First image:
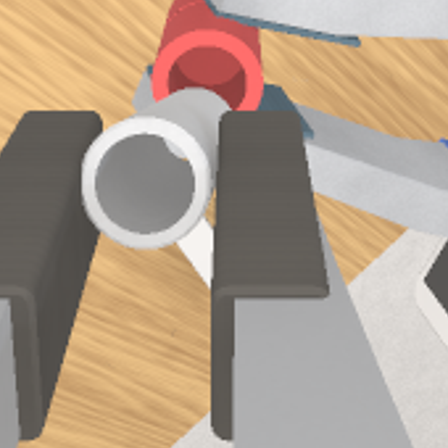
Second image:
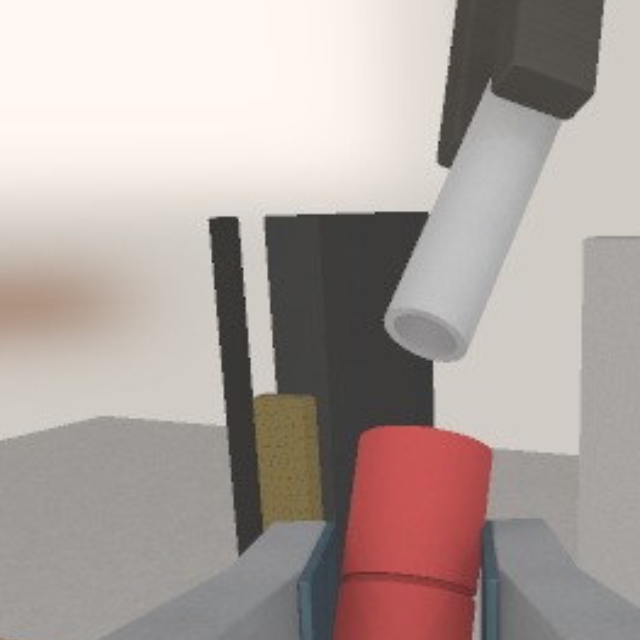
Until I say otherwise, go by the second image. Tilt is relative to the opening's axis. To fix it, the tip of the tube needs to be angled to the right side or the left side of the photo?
It needs to be angled to the right side.
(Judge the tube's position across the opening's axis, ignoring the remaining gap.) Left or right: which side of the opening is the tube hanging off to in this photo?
left
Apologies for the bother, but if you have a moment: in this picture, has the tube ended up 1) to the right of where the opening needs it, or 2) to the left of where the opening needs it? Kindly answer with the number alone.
2
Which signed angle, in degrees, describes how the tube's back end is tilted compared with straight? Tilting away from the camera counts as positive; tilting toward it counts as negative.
+8°
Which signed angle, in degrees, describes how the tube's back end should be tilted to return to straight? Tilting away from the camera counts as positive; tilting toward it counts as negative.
-8°
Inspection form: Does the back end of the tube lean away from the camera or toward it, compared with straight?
The back end leans 8° away from the camera.
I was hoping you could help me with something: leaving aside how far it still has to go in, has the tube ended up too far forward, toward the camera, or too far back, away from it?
back
